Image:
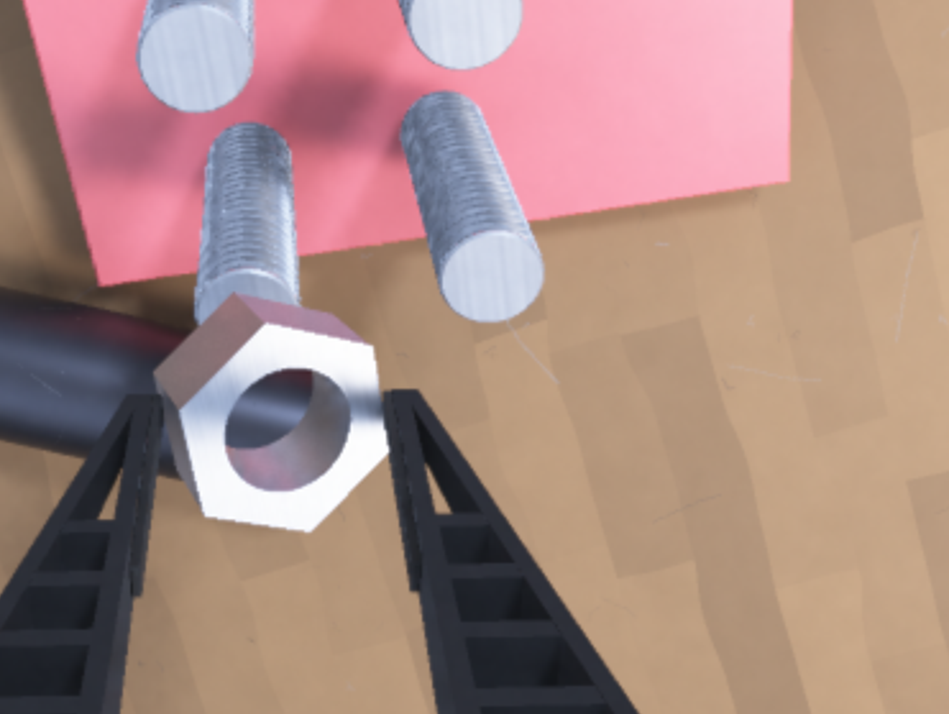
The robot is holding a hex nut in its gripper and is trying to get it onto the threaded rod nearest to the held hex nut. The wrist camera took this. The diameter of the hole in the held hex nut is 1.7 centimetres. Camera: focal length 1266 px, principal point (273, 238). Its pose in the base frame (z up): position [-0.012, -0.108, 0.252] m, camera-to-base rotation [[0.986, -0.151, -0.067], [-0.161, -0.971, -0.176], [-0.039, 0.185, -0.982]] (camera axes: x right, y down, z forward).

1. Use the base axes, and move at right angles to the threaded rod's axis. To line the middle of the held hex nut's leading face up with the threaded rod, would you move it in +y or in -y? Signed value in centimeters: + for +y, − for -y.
0.08
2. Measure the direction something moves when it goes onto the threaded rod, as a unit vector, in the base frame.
[0.00, 0.30, -0.95]
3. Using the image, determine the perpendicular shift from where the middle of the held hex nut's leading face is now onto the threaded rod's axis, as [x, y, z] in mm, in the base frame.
[-1.0, 0.8, 0.3]
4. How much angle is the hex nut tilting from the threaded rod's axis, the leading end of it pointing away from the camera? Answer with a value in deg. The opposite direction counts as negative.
12.3
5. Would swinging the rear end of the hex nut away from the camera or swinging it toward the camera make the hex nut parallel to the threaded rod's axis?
Away
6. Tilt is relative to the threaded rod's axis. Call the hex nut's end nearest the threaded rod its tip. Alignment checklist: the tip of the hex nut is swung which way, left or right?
left
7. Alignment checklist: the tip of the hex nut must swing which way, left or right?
right
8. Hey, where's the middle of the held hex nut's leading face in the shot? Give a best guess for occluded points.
(254, 391)
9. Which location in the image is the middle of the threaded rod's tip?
(247, 315)
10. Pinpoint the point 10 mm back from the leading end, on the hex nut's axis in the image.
(279, 419)
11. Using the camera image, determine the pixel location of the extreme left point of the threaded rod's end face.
(198, 315)
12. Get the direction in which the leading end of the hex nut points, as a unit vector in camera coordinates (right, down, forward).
[-0.33, -0.25, 0.91]
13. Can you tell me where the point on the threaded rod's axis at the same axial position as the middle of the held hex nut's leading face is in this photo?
(246, 386)
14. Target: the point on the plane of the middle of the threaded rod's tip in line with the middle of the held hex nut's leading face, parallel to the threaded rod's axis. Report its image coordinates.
(254, 319)
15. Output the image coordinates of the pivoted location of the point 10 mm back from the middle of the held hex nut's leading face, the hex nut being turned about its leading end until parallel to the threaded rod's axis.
(254, 435)
